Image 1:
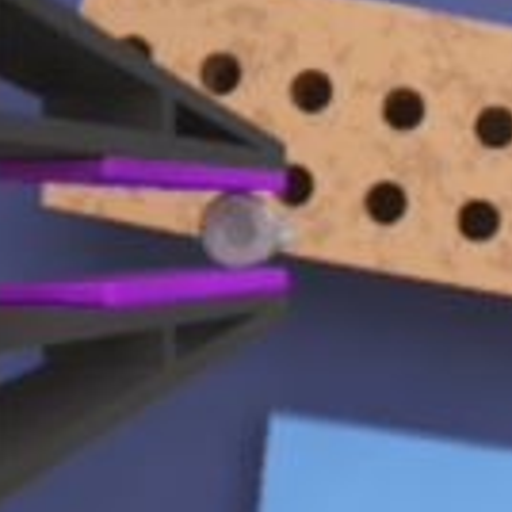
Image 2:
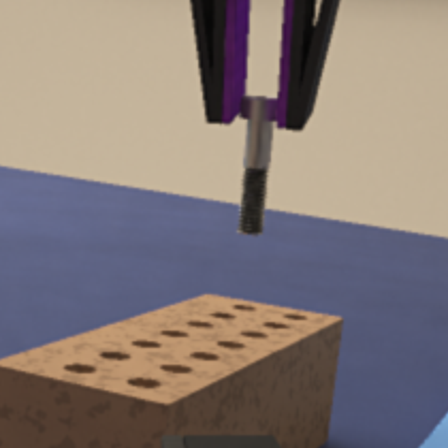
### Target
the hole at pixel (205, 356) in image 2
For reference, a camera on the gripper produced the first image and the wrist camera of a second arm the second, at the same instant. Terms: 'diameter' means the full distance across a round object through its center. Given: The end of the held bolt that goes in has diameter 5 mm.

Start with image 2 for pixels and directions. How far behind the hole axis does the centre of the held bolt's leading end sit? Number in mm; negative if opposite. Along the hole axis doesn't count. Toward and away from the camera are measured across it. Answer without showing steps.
-1

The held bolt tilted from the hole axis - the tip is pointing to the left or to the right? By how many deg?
right, 1°

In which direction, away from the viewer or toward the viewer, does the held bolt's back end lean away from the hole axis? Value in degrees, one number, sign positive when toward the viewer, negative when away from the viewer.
2

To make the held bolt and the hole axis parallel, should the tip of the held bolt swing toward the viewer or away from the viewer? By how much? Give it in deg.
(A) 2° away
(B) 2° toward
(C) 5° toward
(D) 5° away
B
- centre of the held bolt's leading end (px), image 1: (273, 231)
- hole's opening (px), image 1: (292, 185)
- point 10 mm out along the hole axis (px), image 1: (284, 182)
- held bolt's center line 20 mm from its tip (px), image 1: (243, 230)
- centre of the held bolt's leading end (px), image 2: (250, 233)
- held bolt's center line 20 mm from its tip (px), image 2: (260, 122)
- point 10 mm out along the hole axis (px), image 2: (210, 304)
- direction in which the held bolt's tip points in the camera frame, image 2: [-0.06, 0.96, 0.26]
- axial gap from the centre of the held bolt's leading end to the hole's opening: 24 mm
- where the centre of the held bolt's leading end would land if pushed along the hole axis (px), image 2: (236, 360)
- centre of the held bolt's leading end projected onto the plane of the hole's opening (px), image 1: (294, 230)

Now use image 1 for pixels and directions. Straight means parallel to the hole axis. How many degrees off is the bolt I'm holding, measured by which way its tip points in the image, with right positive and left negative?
2°

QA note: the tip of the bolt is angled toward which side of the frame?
Right
